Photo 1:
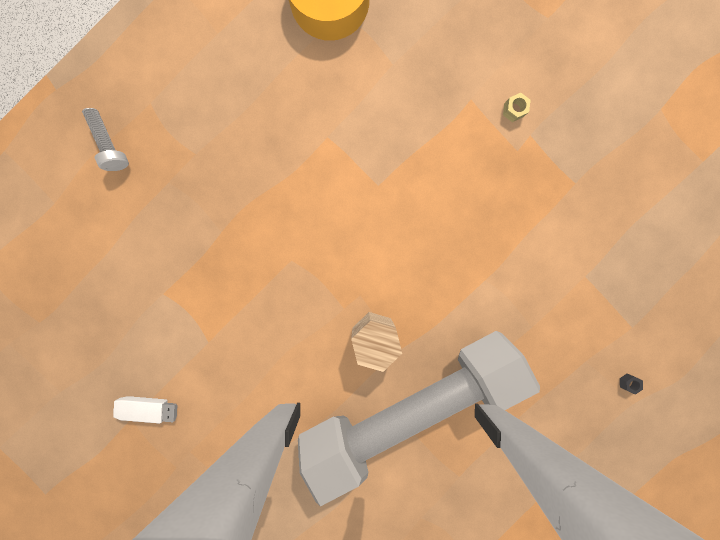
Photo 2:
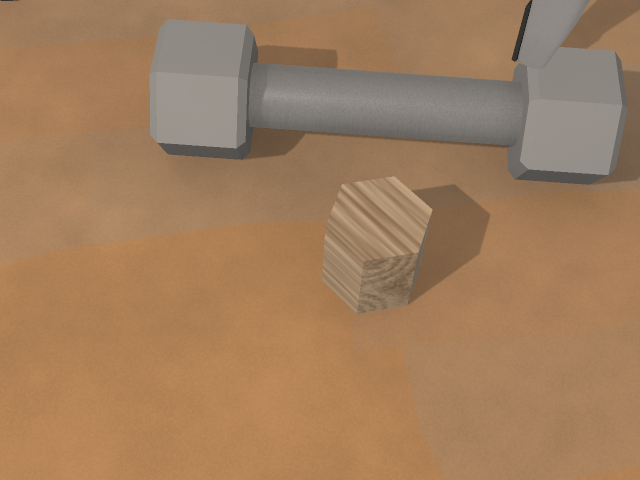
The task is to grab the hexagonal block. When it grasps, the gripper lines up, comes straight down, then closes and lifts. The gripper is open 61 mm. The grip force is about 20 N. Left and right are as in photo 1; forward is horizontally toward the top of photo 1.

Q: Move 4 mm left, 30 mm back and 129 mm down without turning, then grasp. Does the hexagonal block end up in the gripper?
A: No

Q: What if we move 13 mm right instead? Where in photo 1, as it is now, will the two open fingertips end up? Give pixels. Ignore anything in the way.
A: (336, 409) and (510, 410)

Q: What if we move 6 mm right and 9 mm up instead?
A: (312, 423) and (503, 424)

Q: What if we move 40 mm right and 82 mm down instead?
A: (389, 342) and (487, 343)

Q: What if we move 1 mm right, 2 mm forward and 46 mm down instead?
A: (320, 359) and (441, 360)
